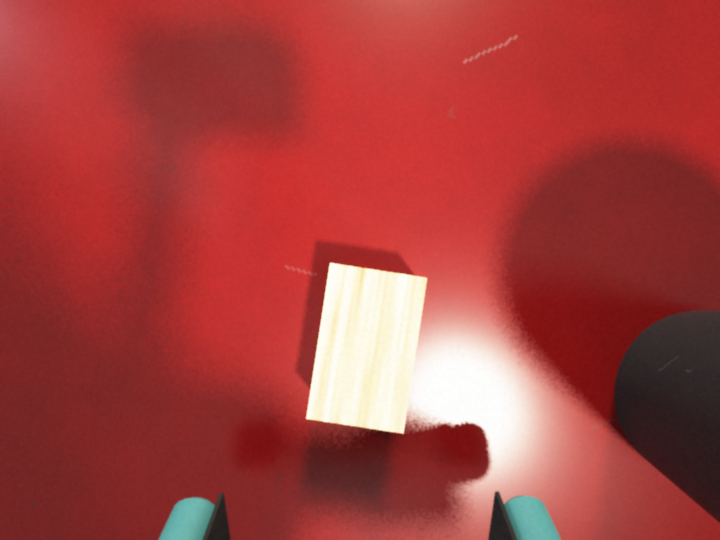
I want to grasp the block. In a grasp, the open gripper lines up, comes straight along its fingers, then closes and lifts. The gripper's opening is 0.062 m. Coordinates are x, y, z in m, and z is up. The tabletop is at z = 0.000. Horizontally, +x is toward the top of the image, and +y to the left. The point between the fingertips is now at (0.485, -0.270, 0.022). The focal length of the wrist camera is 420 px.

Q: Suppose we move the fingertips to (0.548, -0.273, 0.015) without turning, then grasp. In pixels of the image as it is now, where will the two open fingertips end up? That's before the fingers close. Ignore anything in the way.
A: (251, 253) and (496, 252)

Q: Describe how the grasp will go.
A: It's held firmly, and lifts cleanly.

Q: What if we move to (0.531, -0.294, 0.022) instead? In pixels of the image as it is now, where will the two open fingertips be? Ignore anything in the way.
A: (331, 324) and (593, 323)
